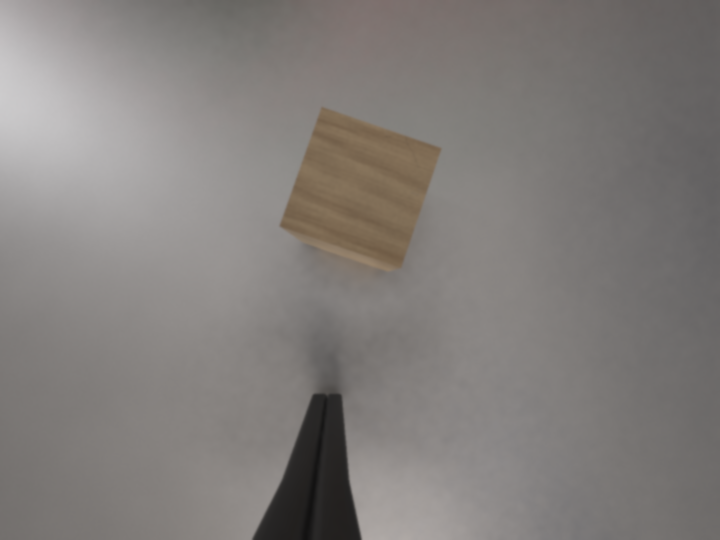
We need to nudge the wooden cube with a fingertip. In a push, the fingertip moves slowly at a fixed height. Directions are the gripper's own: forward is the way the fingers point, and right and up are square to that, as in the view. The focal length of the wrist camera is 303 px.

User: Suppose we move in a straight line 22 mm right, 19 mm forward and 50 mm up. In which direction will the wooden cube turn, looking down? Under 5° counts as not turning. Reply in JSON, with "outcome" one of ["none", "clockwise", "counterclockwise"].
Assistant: {"outcome": "counterclockwise"}

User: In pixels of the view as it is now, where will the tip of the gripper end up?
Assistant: [388, 249]

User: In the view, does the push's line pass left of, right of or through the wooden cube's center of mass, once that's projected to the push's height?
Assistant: Right of it

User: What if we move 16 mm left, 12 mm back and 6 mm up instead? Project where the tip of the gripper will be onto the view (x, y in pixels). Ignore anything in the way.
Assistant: [271, 412]
